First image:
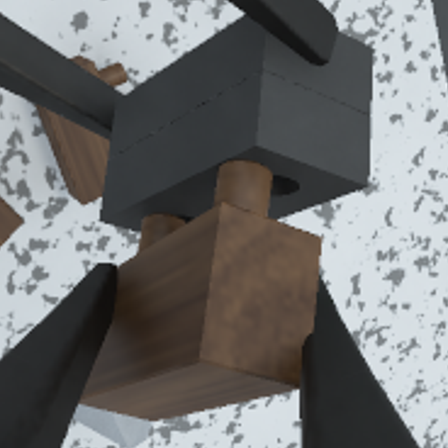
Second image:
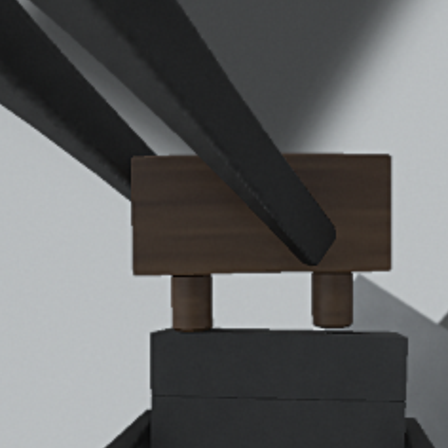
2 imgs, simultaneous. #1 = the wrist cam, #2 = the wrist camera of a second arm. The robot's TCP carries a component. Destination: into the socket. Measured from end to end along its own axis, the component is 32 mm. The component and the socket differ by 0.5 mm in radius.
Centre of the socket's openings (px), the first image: x=221, y=205
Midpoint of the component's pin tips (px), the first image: x=203, y=197
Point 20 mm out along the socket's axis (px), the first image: x=211, y=326
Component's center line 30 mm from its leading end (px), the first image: x=174, y=385
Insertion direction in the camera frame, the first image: [0.05, -0.94, 0.32]
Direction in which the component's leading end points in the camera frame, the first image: [0.10, -0.91, 0.39]
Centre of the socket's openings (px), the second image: x=281, y=331
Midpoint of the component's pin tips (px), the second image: x=262, y=327
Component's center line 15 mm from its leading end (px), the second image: x=261, y=247
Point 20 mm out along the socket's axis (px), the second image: x=283, y=229
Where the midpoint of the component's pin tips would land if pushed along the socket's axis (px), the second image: x=262, y=332
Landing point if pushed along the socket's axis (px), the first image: x=203, y=191
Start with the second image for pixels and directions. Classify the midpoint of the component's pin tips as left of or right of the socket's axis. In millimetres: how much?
Left, 3.5 mm
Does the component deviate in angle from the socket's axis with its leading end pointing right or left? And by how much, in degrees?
Right, 2 degrees
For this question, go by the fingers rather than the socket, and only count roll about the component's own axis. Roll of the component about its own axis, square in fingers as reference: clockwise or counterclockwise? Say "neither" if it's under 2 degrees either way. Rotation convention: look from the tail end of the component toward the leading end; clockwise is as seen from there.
Clockwise
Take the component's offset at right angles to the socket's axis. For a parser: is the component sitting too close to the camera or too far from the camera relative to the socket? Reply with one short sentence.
It is too close to the camera.
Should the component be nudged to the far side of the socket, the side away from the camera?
Yes
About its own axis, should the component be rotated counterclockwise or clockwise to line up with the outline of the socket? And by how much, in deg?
Clockwise, 5 degrees
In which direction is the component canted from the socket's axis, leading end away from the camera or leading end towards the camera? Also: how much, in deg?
Away, 5 degrees
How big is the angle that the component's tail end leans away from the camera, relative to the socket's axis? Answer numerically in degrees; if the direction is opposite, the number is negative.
-5
